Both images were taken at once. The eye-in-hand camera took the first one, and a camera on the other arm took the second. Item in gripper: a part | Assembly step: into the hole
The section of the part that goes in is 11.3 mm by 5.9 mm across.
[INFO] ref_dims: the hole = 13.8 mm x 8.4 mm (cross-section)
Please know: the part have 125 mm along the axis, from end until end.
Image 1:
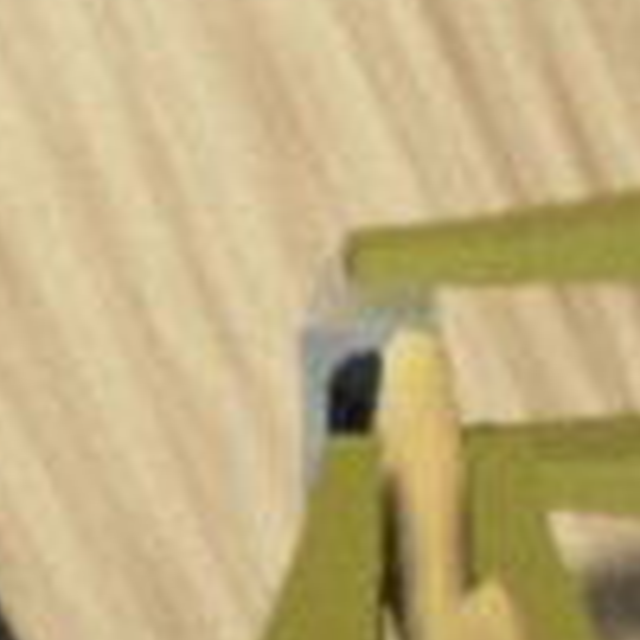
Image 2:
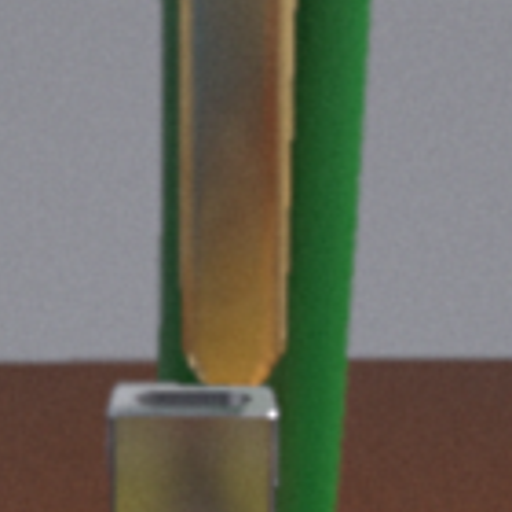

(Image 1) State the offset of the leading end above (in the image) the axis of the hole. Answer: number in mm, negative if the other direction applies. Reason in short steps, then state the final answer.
Leading end at (410, 381), hole at (370, 421)
Gap along the axis ≈ 2.8 mm
Pushed straight in, it lands at (410, 374)
Its miss has a component of 45.6 px up in the image
Scale that way ≈ 10.24 px/mm
Offset = 45.6 / 10.24 = 4.5 mm
Answer: 4.5

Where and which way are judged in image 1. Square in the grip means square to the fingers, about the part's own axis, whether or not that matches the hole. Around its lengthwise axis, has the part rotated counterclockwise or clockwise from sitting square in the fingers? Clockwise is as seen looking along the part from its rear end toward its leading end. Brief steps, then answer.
Across its leading end, its midline runs from (392, 379) to (429, 384)
Square in the fingers, that would run from (391, 382) to (429, 381)
So it's rolled about 9° clockwise
Answer: Clockwise
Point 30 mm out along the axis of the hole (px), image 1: (365, 511)
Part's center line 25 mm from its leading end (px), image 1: (417, 451)
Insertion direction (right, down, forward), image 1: [-0.05, -0.23, 0.97]
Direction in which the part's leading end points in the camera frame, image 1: [-0.07, -0.23, 0.97]
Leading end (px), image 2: (232, 382)
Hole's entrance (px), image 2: (192, 398)
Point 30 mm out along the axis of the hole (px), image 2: (193, 124)
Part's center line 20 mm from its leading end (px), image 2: (234, 196)
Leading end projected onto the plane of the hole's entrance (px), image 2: (232, 406)

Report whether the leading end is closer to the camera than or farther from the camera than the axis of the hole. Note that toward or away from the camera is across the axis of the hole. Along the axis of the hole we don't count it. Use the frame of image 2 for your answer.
Closer

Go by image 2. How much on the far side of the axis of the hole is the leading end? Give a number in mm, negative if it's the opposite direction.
-3.8
